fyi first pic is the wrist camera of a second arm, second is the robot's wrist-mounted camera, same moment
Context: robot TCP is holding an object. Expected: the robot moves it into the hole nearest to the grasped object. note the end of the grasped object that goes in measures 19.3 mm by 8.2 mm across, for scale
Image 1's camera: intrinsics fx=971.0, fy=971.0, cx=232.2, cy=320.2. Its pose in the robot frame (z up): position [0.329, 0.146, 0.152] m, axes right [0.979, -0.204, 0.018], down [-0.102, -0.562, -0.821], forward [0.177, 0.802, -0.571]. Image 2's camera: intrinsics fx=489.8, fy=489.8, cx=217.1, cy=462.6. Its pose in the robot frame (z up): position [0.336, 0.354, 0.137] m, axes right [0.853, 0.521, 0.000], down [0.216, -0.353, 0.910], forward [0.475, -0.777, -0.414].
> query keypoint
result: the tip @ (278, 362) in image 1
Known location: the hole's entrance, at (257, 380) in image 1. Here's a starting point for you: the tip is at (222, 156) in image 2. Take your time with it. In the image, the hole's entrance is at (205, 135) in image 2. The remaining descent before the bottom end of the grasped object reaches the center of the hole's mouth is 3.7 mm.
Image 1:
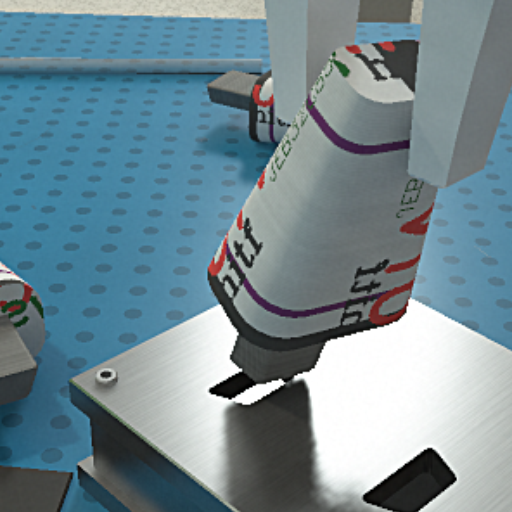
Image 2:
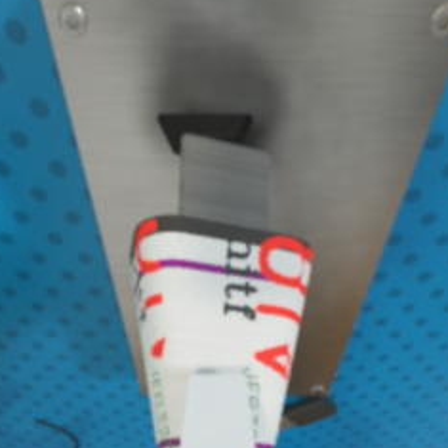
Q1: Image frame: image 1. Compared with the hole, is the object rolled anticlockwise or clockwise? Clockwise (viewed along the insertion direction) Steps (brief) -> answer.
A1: Across its tip, its midline runs from (269, 348) to (287, 377)
Matched to the hole, that would run from (265, 349) to (291, 376)
So it's rolled about 15° clockwise
So: Clockwise
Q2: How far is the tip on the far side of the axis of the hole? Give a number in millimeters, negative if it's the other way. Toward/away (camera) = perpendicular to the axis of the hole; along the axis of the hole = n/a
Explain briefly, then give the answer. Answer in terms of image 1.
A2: Image 1: tip at (278, 362), hole at (257, 380)
Image 2: tip at (222, 156), hole at (205, 135)
Let g be the gap along the axis, d the offset away from image 1's camera, and s the offset to the right in image 1
s ≈ 4.0 mm
In image 1 it looks 3.6 mm out along the axis: 0.79 g + 0.62 d - 0.01 s = 3.6
In image 2 it looks 3.5 mm out along the axis: 0.53 g - 0.61 d + 0.59 s = 3.5
Solving: g = 3.6 mm, d = 1.3 mm
So: 1.3
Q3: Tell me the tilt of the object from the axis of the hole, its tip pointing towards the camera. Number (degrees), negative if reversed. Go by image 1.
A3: -14
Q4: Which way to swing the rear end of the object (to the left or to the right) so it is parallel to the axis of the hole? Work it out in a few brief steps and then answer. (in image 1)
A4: Tip at (278, 362)
50 mm back along its center line: (354, 178)
If it were straight, that would be at (291, 132)
The difference has a component of 62.9 px to the right
At about 5.96 px/mm, that's 62.9 / 5.96 = 10.6 mm
Its rear end leans asin(10.6 / 50) = 12° that way, so its tip points to the left
So: Left
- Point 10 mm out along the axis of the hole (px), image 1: (259, 340)
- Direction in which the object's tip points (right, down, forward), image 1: [-0.21, 0.64, 0.74]
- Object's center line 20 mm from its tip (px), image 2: (220, 243)
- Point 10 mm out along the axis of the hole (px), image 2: (204, 166)
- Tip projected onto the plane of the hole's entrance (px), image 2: (222, 145)
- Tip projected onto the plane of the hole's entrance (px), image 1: (277, 377)
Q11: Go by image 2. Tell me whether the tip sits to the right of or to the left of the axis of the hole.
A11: Right
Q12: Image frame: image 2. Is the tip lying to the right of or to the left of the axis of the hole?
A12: Right
